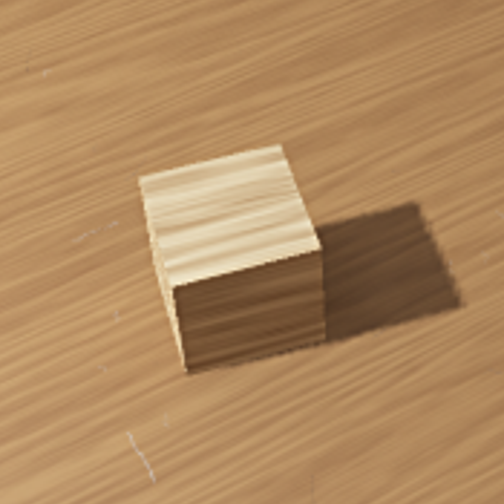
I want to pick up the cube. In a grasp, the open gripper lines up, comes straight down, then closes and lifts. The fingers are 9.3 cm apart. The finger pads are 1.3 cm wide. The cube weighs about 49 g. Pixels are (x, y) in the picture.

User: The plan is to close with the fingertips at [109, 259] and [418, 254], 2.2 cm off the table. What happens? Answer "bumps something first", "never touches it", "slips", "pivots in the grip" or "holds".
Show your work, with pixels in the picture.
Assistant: Way in: clear.
The fingers overlap it by 2.1 cm from their tips.
Width at the pads: 4.7 cm
Once gripped, the pads press on it about 10° from head-on.
Weight: about 49 g
Center of mass: [233, 259], 0.1 cm horizontally from the middle of where it's gripped
The pads can hold that.
Answer: holds
